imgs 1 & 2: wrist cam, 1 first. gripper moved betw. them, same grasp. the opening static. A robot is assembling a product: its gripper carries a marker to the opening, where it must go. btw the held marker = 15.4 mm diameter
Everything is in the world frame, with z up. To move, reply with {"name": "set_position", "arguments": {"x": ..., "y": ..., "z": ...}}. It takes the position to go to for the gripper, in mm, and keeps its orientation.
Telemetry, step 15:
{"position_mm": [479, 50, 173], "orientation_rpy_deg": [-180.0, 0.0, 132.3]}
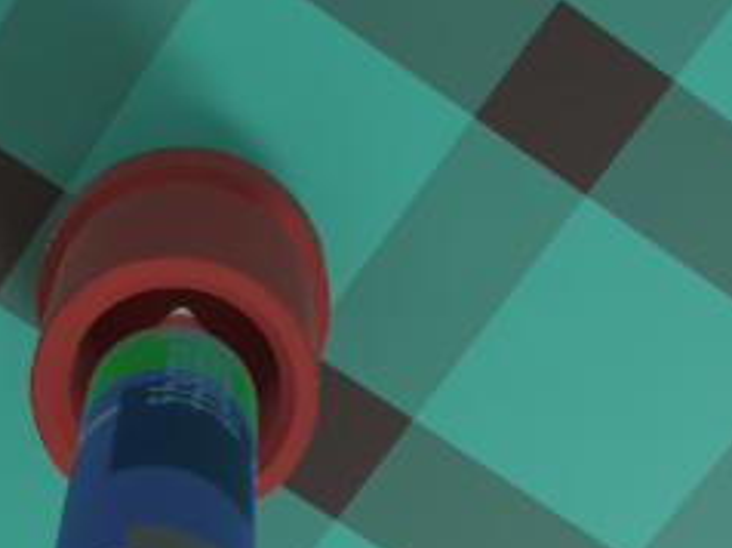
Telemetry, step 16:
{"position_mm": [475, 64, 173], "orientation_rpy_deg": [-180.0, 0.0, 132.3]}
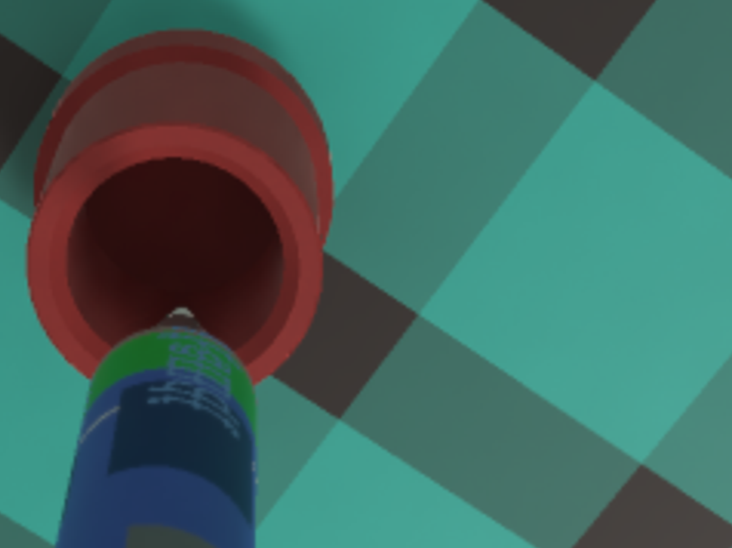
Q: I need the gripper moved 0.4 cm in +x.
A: {"name": "set_position", "arguments": {"x": 479, "y": 64, "z": 173}}
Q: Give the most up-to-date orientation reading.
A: [-180.0, 0.0, 132.3]
